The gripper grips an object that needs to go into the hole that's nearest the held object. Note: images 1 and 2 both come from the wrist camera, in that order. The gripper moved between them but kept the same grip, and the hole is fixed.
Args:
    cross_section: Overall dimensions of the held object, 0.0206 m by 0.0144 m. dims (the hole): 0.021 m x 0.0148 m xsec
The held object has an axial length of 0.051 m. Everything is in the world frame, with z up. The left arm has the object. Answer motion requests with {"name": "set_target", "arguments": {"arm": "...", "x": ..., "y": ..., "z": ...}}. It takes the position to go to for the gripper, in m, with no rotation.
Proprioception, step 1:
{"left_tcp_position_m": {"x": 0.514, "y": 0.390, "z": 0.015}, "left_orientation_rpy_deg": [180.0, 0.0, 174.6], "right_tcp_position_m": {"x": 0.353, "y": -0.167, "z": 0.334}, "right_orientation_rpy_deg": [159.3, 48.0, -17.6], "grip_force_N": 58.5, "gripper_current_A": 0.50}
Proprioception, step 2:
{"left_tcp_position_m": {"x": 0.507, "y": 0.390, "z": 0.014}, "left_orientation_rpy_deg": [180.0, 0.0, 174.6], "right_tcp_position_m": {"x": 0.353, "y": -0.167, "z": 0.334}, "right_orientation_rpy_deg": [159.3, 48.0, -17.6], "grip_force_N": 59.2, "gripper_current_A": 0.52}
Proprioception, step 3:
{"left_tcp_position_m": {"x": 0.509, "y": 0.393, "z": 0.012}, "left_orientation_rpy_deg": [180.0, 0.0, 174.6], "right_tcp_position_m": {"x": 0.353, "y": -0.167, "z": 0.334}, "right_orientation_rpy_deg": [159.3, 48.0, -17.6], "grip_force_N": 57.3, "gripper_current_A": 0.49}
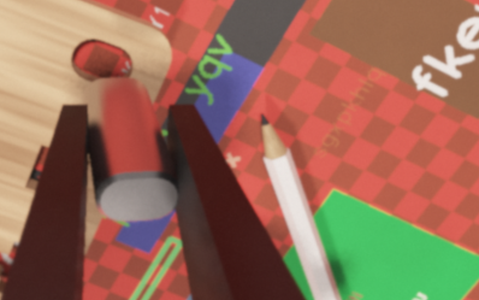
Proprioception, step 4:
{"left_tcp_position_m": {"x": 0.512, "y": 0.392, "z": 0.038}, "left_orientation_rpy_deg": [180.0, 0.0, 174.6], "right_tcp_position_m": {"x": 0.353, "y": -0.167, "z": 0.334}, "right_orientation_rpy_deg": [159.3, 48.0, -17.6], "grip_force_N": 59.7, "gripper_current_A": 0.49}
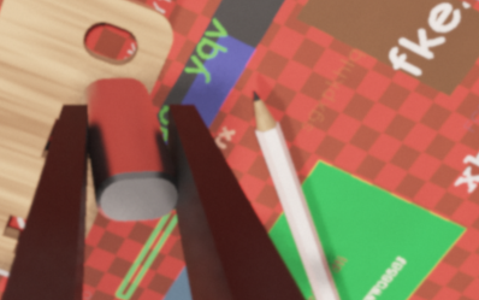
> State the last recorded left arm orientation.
[180.0, 0.0, 174.6]
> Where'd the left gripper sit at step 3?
{"x": 0.509, "y": 0.393, "z": 0.012}
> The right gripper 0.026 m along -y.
{"name": "set_target", "arguments": {"arm": "right", "x": 0.353, "y": -0.193, "z": 0.334}}
